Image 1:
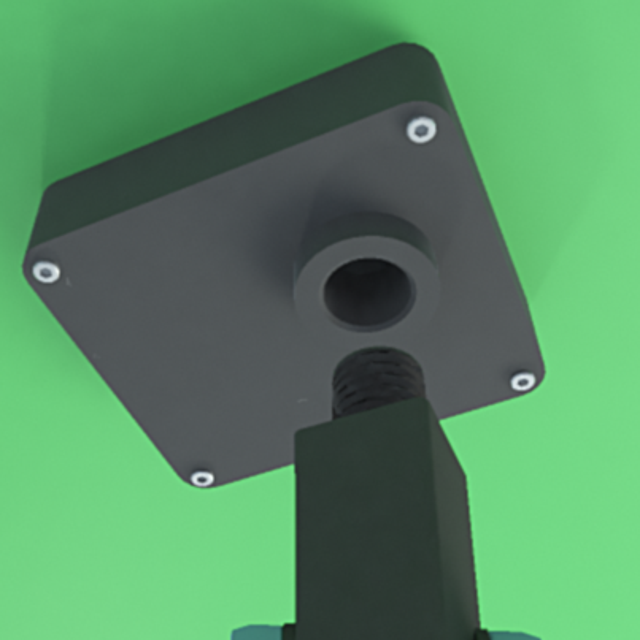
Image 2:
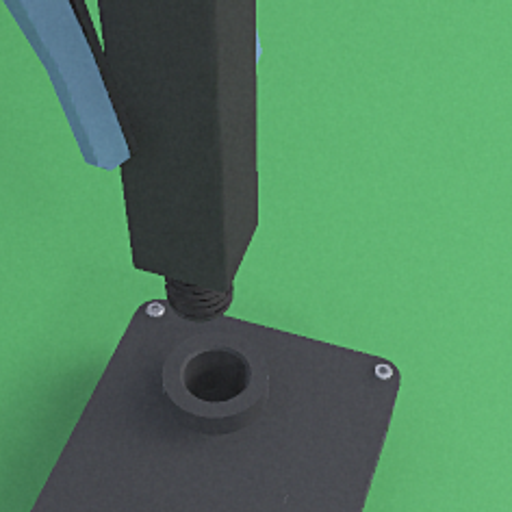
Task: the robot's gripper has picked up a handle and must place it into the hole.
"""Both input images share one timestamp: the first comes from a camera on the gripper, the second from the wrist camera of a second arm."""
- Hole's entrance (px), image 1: (367, 295)
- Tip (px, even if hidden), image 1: (377, 376)
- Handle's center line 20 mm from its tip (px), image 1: (382, 467)
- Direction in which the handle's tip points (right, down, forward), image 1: [0.02, -0.70, 0.71]
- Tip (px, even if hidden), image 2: (200, 296)
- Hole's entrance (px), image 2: (215, 373)
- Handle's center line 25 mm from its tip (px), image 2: (194, 218)
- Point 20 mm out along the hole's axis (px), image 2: (212, 322)
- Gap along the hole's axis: 26 mm
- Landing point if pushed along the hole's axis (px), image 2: (205, 366)
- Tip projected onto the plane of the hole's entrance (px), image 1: (368, 281)
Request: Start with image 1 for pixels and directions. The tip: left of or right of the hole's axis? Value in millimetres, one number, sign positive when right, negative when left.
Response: 0
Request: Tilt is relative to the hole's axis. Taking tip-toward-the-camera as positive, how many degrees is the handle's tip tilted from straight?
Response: 1.9 degrees
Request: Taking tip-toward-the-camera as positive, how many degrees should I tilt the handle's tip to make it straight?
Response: -1.9 degrees
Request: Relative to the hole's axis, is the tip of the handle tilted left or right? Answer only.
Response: Right
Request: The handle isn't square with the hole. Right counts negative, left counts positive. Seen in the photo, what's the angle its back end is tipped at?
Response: 2.0°
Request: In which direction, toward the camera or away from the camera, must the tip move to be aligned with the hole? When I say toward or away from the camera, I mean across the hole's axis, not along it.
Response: Away
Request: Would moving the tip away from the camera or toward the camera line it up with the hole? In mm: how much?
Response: 4 mm away
